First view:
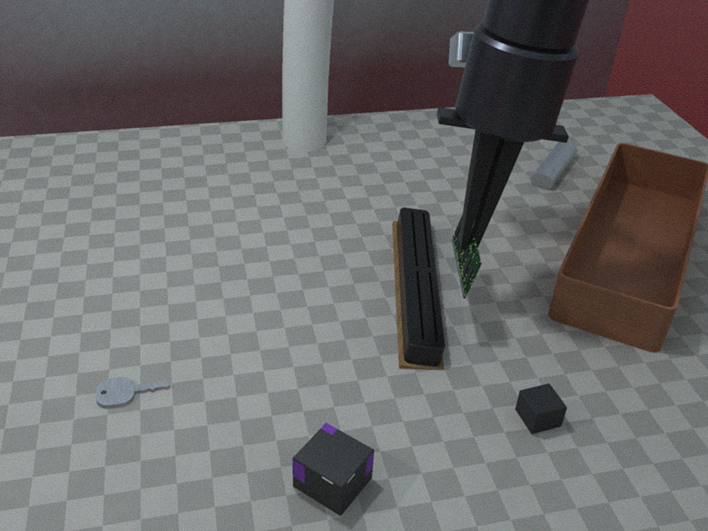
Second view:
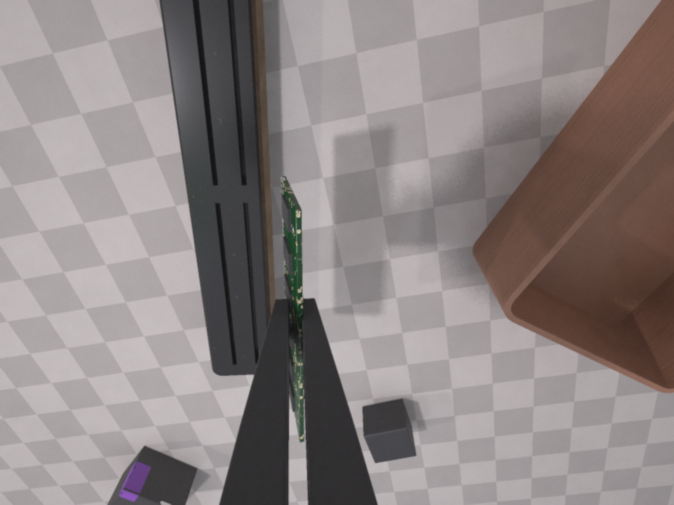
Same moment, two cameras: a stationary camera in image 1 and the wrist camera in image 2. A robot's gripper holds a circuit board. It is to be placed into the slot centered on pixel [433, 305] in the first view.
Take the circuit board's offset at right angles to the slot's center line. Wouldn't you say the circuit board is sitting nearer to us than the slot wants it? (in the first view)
No
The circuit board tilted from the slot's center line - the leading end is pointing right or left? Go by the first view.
Left
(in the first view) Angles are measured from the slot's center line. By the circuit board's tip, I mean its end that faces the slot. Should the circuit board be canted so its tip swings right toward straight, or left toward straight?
Right
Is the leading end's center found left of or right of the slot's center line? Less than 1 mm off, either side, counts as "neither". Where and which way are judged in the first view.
Right
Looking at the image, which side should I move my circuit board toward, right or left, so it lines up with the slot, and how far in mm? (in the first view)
Left, 10 mm
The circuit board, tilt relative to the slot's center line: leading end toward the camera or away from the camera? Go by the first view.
Toward
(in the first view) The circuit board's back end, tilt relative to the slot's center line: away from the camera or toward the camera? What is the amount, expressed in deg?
Away, 5.3 degrees
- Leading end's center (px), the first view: [457, 267]
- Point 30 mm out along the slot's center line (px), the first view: [441, 276]
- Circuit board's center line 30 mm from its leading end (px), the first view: [471, 237]
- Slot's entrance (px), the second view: [252, 292]
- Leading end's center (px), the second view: [286, 287]
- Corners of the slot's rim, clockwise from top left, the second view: [243, 206], [248, 206], [259, 361], [255, 361]
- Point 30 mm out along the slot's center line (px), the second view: [245, 336]
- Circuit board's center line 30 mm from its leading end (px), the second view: [298, 335]
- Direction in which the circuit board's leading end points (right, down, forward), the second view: [-0.23, -0.42, 0.88]
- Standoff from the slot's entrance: 26 mm
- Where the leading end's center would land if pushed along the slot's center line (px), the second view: [287, 253]
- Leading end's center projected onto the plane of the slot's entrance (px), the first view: [450, 292]
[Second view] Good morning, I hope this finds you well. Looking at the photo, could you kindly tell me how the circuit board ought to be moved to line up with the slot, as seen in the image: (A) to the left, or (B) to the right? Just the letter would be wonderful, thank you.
A
